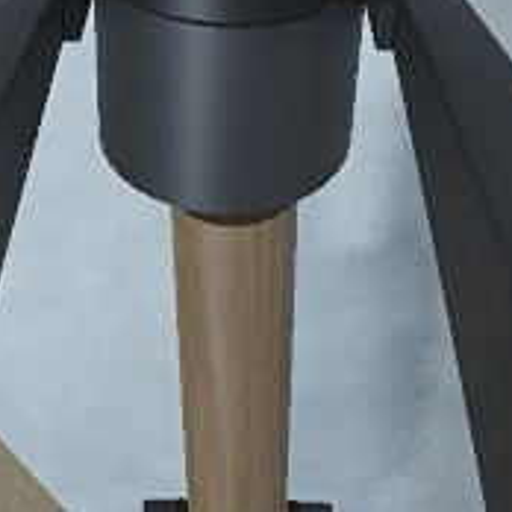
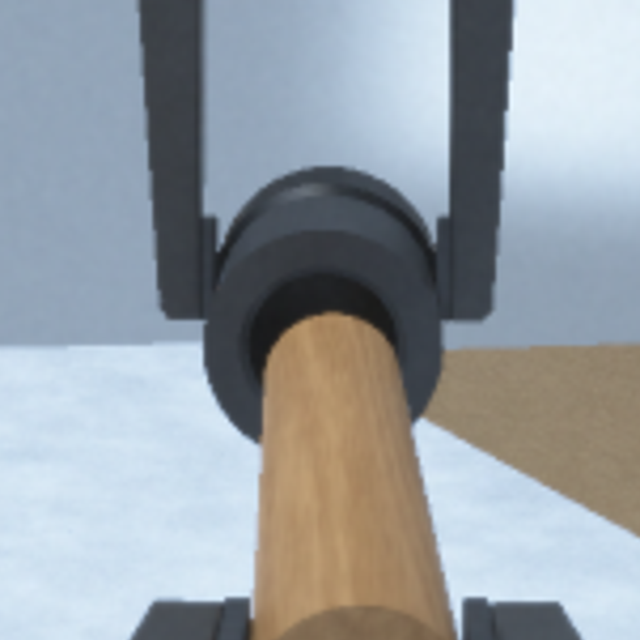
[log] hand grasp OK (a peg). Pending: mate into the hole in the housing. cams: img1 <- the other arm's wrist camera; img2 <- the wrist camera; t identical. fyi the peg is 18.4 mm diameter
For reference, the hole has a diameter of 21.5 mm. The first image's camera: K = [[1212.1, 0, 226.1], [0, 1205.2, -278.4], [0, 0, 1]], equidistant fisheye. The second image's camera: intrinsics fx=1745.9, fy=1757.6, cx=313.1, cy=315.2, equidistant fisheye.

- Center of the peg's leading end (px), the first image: [233, 183]
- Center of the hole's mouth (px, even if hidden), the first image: [225, 129]
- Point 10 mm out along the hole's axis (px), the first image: [223, 182]
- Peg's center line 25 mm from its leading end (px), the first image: [235, 298]
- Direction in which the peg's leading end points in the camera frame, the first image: [-0.01, -0.94, -0.34]
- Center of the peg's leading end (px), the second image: [332, 380]
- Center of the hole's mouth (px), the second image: [323, 349]
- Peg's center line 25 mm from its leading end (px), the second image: [336, 435]
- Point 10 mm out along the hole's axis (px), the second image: [321, 367]
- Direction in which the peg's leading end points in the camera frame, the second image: [-0.01, -0.23, 0.97]
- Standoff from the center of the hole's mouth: 11.3 mm
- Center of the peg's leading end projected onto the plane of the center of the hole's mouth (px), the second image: [333, 358]
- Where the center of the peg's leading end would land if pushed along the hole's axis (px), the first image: [236, 123]
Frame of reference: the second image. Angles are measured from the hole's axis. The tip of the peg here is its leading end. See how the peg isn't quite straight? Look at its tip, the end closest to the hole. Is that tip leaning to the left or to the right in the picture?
Left
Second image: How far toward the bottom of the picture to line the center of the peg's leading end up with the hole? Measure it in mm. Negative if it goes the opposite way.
-1.4
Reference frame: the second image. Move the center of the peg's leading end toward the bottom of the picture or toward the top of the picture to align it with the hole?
Up
